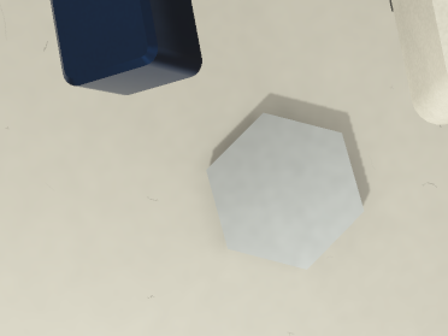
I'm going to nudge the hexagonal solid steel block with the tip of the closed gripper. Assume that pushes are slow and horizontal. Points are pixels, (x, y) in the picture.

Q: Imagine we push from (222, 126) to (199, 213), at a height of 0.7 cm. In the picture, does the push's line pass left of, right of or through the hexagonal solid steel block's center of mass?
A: Left of it

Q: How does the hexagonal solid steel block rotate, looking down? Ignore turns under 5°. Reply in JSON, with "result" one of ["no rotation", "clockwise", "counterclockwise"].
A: {"result": "counterclockwise"}
